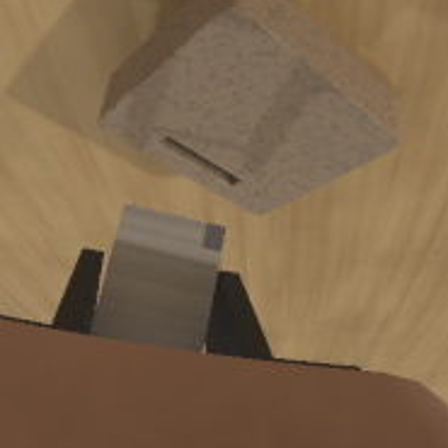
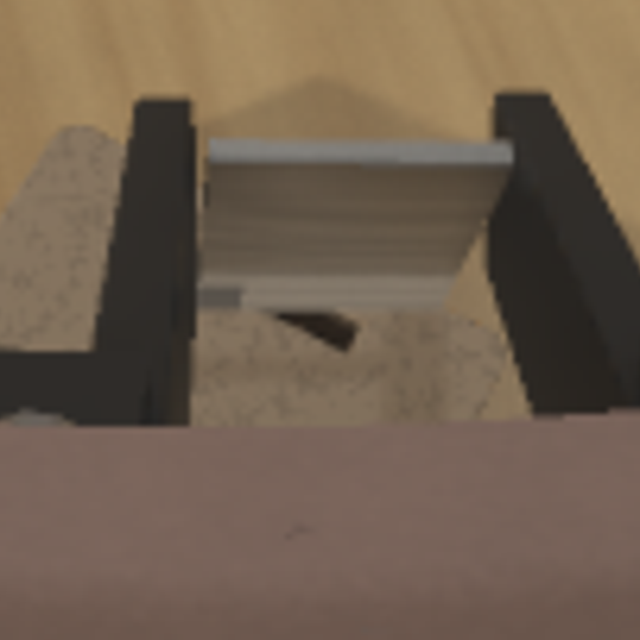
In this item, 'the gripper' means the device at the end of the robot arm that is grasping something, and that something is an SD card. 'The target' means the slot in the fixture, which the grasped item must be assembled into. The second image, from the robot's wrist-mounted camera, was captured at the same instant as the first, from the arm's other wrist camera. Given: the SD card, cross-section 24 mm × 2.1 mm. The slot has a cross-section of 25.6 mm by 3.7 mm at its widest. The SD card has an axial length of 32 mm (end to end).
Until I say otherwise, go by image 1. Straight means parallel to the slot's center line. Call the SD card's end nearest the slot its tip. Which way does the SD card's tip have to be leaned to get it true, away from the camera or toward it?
Away

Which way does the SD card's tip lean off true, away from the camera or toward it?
Toward

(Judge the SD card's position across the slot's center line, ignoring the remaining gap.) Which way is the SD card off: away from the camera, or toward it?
toward

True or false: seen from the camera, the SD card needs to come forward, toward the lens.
False

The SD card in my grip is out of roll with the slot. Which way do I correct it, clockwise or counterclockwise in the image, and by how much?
Clockwise, by 29°.

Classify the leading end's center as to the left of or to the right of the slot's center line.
Left

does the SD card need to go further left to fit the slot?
no

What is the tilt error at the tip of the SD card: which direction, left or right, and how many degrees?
Right, 4°

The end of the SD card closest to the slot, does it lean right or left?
It leans right.
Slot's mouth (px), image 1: [200, 163]
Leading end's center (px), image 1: [174, 216]
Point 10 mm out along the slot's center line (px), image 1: [196, 194]
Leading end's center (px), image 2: [316, 302]
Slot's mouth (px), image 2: [253, 286]
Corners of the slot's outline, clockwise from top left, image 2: [163, 221], [362, 324], [347, 351], [147, 247]
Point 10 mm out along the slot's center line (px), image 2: [256, 261]
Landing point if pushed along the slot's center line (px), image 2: [302, 353]
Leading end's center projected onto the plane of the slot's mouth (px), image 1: [186, 141]
